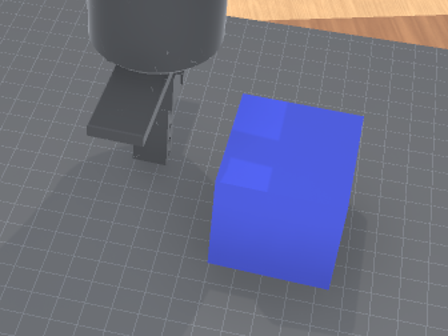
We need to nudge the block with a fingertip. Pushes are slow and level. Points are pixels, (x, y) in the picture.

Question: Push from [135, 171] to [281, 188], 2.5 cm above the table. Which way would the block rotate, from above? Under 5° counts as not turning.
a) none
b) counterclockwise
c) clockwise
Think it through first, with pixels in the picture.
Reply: In the picture, it goes mostly right.
The center of mass is at [285, 190].
The push's line passes through the center of mass.
Pushing right, through the center of mass, slides it with almost no turn.
Answer: a
